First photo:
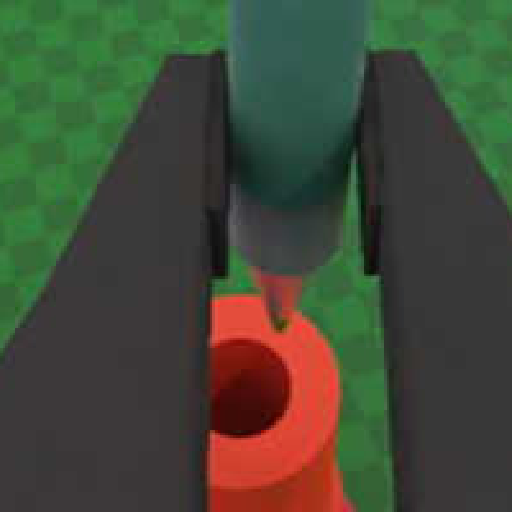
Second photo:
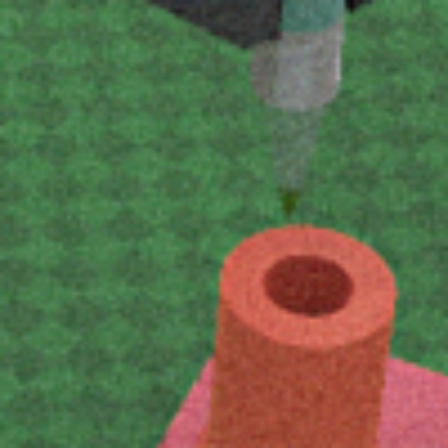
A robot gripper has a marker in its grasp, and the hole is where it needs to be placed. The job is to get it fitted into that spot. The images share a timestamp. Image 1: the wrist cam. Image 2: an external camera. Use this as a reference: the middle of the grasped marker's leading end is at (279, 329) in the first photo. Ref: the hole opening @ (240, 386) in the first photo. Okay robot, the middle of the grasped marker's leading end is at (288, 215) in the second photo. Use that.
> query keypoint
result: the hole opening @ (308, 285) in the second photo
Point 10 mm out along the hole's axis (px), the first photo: (238, 353)
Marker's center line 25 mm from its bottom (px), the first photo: (285, 232)
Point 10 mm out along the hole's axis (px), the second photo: (313, 239)
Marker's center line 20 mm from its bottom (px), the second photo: (293, 117)
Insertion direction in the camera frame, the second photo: [-0.02, 0.84, 0.54]
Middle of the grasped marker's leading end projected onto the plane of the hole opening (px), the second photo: (280, 296)
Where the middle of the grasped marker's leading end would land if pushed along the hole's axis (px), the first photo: (278, 388)
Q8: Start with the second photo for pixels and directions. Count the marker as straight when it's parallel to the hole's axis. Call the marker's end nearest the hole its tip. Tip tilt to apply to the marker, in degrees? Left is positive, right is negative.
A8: +2°
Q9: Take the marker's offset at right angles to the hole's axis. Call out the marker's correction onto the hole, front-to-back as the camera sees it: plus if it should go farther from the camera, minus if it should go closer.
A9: +3.3 mm
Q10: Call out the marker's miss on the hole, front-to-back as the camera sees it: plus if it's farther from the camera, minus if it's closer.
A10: -3.3 mm
